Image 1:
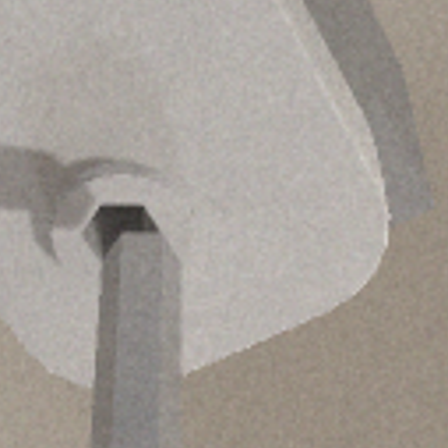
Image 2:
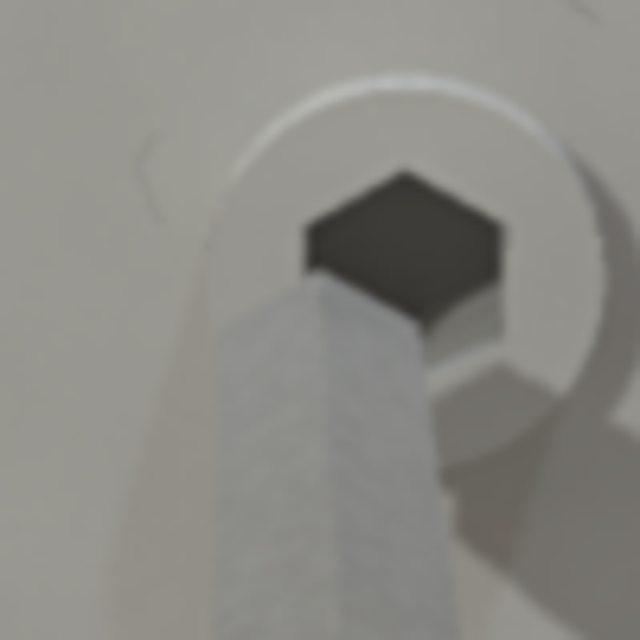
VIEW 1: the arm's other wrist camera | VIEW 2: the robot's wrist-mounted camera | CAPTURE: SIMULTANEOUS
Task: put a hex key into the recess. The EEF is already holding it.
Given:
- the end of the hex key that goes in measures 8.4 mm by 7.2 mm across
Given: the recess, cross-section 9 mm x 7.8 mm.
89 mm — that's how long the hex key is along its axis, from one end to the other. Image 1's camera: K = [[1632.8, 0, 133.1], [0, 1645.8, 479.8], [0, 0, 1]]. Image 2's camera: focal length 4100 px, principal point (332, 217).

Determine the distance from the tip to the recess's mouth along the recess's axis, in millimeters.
8.1 mm
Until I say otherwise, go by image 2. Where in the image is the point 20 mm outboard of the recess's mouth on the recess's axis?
(409, 444)
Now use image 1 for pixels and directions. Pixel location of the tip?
(142, 259)
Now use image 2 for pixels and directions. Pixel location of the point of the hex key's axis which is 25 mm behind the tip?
(331, 616)
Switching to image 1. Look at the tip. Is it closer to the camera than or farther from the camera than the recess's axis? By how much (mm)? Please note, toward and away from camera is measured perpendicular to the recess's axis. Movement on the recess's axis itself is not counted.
closer, 2.7 mm
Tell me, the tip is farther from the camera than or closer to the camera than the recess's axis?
closer
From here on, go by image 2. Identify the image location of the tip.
(319, 376)
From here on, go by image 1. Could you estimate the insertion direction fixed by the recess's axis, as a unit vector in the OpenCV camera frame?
[0.00, -0.69, 0.73]
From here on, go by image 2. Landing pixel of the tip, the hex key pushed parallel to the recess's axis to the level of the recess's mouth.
(322, 313)
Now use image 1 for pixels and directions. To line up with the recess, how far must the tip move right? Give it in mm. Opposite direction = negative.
-2.1
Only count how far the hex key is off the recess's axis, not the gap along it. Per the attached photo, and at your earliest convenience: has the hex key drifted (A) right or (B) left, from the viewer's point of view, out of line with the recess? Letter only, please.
A
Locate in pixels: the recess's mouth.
(121, 235)
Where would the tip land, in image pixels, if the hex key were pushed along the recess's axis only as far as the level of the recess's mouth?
(141, 214)
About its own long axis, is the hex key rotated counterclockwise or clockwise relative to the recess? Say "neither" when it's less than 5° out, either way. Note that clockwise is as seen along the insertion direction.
neither
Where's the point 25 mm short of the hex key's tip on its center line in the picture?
(136, 421)
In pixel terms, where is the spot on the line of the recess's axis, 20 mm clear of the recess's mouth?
(120, 351)
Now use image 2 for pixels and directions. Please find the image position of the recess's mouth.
(405, 281)
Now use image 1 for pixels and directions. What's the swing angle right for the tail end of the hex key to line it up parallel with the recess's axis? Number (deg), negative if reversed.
+1
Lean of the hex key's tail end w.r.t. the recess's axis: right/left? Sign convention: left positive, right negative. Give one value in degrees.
+1
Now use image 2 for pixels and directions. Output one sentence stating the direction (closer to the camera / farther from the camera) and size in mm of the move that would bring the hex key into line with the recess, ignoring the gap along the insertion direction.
Move it 1.3 mm closer to the camera.
